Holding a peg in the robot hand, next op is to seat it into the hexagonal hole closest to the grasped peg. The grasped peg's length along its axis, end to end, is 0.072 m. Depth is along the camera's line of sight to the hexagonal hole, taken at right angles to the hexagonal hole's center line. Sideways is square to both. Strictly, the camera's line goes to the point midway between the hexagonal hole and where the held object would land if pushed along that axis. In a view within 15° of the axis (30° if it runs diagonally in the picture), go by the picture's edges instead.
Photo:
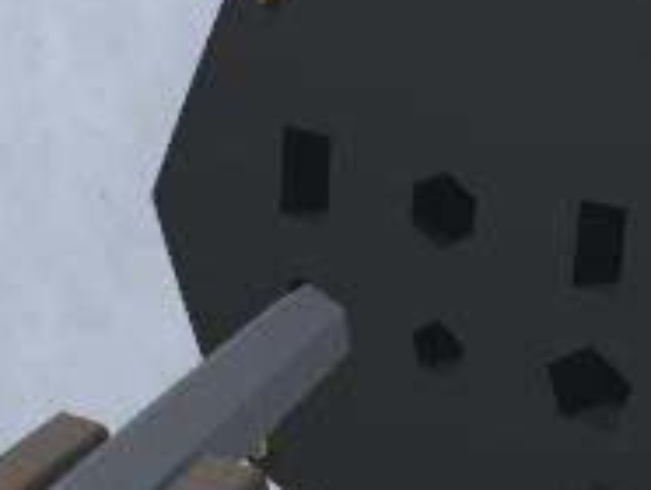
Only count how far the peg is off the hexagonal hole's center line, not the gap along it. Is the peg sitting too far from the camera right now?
Yes
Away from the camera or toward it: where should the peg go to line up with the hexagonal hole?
Toward it
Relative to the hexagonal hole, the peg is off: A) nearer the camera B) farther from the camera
B
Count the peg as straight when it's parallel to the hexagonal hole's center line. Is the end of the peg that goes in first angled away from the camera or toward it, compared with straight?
away
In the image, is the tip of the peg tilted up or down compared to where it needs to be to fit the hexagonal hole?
up
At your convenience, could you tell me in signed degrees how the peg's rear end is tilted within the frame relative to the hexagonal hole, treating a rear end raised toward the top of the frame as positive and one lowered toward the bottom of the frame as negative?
-5°
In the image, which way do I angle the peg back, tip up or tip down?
Tip down
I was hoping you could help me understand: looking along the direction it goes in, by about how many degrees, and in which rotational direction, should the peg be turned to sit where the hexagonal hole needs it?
7° clockwise
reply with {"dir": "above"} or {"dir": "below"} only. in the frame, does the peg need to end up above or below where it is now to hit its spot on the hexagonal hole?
{"dir": "above"}
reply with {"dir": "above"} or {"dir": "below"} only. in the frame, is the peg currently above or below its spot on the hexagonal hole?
{"dir": "below"}
